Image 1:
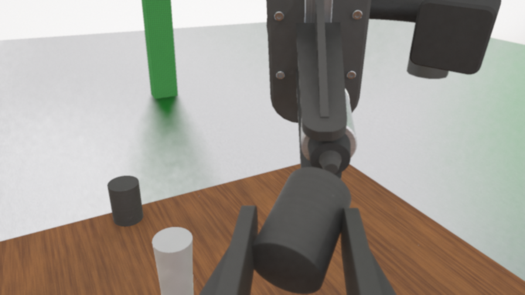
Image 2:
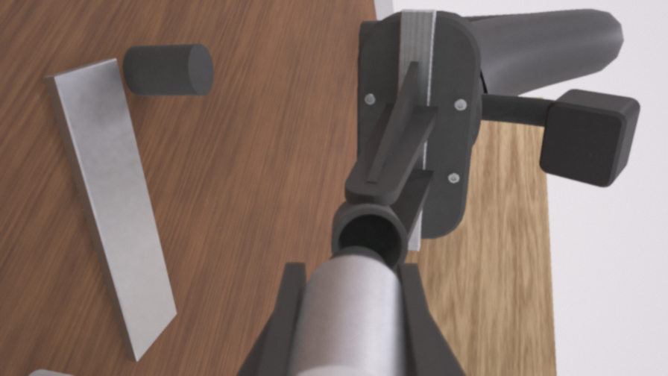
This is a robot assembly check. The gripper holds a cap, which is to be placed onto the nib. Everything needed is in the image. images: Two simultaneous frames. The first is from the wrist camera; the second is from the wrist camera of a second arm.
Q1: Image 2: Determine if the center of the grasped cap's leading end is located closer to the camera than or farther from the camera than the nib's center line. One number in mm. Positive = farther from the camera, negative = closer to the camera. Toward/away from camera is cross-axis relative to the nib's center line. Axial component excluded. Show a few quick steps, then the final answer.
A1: Image 2: leading end at [369, 245], nib at [357, 259]
Image 1: leading end at [318, 191], nib at [331, 169]
Let g be the gap along the axis, d the offset away from image 2's camera, and s the offset to the right in image 2
s ≈ 2.7 mm
In image 2 it looks 4.0 mm out along the axis: 0.54 g - 0.84 d + 0.02 s = 4.0
In image 1 it looks -4.5 mm across the axis (right is positive): -1.0 d + 0.06 s = -4.5
Solving: g = 14.6 mm, d = 4.7 mm
=> 4.7
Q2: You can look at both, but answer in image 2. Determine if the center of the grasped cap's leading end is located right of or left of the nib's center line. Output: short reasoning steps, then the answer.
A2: Leading end at [369, 245], nib at [357, 259]
Gap along the axis ≈ 14.5 mm
Pushed straight on, it lands at [367, 276]
Its miss has a component of 11.2 px right
Scale that way ≈ 4.18 px/mm
Offset = 11.2 / 4.18 = 2.7 mm
=> Right
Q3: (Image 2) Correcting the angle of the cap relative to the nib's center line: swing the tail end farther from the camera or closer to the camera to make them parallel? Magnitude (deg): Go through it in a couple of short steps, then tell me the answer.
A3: Leading end at [369, 245]
20 mm back along its center line: [365, 232]
If it were straight, that would be at [372, 211]
The difference has a component of 19.2 px farther from the camera
At about 2.9 px/mm, that's 19.2 / 2.9 = 6.6 mm
Its tail end leans asin(6.6 / 20) = 19° that way, so its leading end points closer to the camera
=> 19° closer
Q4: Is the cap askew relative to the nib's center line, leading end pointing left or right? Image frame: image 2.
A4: Right
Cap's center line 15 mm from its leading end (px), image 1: [302, 227]
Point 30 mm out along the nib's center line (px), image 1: [337, 234]
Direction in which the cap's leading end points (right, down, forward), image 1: [0.39, -0.62, 0.68]
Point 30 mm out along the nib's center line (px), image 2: [363, 203]
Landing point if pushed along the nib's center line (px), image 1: [317, 163]
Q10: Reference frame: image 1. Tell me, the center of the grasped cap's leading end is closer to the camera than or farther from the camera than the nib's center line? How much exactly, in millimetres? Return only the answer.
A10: 2.8 mm closer
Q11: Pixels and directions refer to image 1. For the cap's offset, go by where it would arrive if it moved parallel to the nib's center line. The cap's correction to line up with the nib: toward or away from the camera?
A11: Away
